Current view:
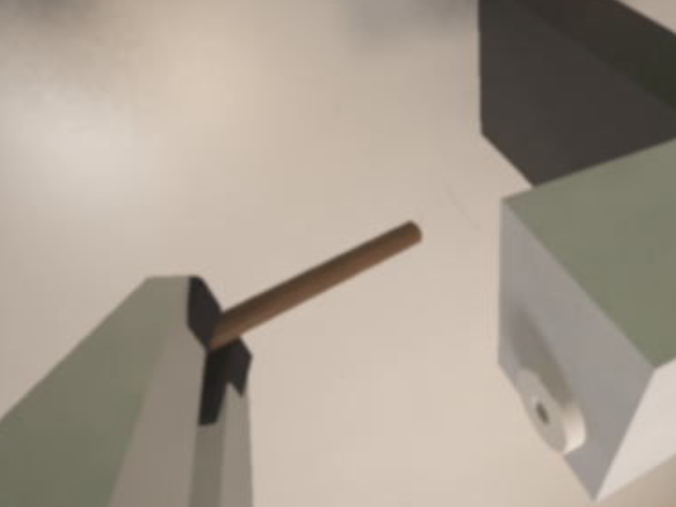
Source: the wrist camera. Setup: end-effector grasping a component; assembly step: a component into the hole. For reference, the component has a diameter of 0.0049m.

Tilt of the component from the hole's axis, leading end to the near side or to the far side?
Far side
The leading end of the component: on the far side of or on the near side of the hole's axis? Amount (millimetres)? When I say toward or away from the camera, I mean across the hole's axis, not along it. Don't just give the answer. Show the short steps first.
Leading end at (416, 230), hole at (540, 411)
Gap along the axis ≈ 4.9 mm
Pushed straight in, it lands at (438, 223)
Its miss has a component of 21.7 px to the far side
Scale that way ≈ 1.55 px/mm
Offset = 21.7 / 1.55 = 14.0 mm
=> Far side, 14.0 mm
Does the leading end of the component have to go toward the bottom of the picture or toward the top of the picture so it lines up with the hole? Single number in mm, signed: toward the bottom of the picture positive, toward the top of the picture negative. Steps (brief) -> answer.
Leading end at (416, 230), hole at (540, 411)
Gap along the axis ≈ 4.9 mm
Pushed straight in, it lands at (438, 223)
Its miss has a component of 212.5 px toward the top of the picture
Scale that way ≈ 5.0 px/mm
Offset = 212.5 / 5.0 = 42.5 mm
=> +42.5
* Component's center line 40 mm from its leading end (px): (225, 326)
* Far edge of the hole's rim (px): (535, 410)
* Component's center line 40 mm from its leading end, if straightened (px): (211, 300)
